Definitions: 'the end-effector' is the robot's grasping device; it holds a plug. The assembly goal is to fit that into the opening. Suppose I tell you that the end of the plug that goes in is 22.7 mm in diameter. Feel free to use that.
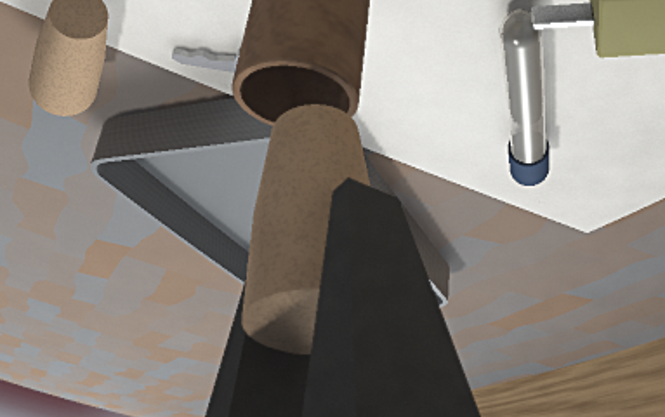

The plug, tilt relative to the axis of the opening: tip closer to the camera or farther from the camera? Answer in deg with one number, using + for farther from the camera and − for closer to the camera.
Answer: 12
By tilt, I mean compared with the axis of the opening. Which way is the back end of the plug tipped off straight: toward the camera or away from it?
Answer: The back end is tipped toward the camera.
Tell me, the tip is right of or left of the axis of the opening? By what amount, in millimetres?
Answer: 5.4 mm right
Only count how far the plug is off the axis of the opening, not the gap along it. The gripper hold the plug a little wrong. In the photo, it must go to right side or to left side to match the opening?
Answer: Left side
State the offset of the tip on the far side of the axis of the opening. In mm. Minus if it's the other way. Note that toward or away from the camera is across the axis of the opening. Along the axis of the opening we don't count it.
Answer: -1.0
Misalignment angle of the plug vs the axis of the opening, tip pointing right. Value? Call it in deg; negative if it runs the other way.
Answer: -6
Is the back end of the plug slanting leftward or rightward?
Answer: It slants rightward.
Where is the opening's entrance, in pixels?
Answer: (294, 98)
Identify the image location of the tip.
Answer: (315, 135)
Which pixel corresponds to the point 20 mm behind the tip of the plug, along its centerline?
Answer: (314, 215)
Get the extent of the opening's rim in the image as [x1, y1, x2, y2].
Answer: [240, 65, 349, 128]
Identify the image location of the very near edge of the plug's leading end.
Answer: (319, 104)
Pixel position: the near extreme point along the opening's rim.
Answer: (298, 66)
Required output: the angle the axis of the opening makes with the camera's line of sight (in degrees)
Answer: 57
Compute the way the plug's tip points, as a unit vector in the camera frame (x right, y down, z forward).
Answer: [0.00, -0.69, 0.72]
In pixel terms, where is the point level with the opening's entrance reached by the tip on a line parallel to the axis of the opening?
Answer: (320, 100)
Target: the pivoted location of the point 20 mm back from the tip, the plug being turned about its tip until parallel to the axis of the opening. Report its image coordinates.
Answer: (301, 225)
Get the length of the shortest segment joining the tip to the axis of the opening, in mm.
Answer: 5.5
